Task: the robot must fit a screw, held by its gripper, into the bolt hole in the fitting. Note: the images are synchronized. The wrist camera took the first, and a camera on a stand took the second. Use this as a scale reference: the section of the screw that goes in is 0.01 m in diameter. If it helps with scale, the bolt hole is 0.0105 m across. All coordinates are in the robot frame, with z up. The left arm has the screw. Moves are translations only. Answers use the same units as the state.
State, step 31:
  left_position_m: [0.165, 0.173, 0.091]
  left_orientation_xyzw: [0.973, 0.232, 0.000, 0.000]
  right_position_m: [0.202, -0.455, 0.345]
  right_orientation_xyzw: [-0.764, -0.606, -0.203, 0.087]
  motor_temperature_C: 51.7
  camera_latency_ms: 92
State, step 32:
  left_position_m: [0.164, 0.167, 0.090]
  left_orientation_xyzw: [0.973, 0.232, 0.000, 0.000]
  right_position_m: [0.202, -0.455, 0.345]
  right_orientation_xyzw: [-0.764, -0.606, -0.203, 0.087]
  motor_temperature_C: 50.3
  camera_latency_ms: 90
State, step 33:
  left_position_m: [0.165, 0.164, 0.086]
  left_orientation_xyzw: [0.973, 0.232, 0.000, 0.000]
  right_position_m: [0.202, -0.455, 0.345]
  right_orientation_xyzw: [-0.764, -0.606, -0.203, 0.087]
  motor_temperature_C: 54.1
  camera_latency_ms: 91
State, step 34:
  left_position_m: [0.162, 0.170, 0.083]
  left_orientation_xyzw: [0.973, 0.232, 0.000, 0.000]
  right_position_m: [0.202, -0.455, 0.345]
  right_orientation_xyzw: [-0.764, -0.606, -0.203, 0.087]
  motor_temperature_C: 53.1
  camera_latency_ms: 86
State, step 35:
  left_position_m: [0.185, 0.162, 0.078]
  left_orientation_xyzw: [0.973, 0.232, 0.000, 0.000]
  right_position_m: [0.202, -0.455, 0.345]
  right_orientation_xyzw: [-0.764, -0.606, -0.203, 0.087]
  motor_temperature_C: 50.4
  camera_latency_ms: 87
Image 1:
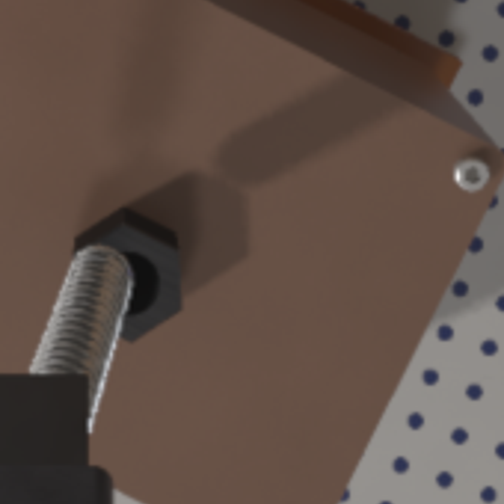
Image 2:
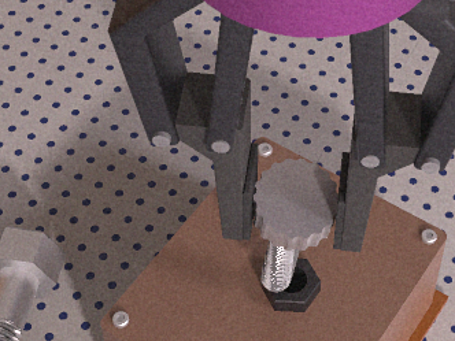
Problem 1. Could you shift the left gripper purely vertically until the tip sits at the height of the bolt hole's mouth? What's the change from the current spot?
[0.000, 0.000, -0.006]

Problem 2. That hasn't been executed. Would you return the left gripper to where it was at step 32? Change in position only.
[-0.021, 0.005, 0.012]
